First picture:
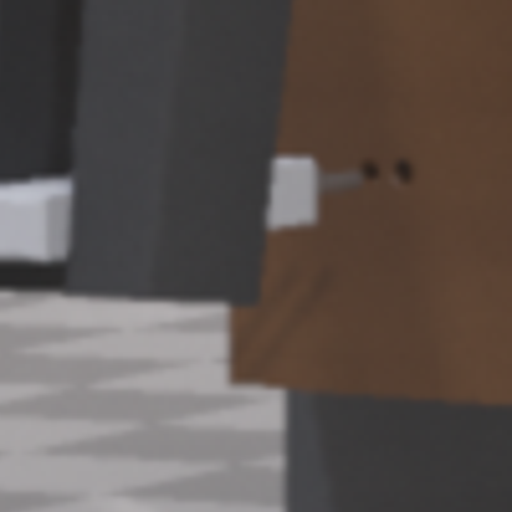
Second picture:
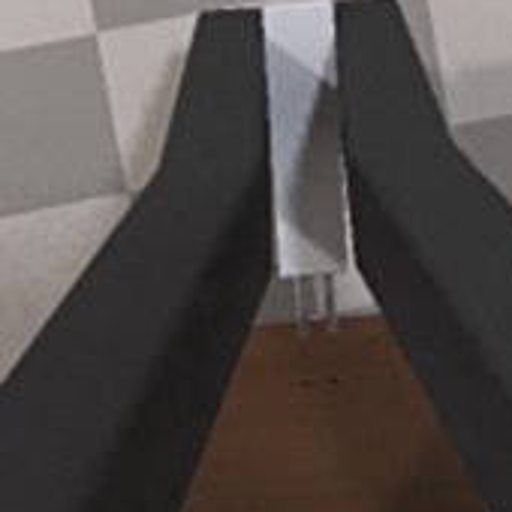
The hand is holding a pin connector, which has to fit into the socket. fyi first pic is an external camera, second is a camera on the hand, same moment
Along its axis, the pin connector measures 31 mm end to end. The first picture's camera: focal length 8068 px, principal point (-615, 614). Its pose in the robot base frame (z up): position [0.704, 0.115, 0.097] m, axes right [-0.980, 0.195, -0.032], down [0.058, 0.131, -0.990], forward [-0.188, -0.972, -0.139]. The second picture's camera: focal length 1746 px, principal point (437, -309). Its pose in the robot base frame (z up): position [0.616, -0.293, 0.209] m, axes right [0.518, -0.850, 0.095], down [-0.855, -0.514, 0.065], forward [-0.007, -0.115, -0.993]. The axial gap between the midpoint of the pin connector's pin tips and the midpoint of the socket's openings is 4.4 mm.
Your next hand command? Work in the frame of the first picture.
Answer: It's lined up and straight, so push it straight in.
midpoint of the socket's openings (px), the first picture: (384, 172)
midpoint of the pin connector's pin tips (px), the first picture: (338, 179)
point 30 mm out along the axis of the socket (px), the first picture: (56, 217)
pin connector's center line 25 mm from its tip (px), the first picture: (64, 217)
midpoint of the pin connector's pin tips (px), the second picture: (318, 333)
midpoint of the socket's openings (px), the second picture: (321, 380)
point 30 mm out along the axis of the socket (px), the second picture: (301, 54)
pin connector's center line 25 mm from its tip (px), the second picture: (301, 61)
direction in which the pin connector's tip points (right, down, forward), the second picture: [0.06, 1.00, 0.07]
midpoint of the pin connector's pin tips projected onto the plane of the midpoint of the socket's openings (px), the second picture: (321, 380)
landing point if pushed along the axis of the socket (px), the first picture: (384, 172)
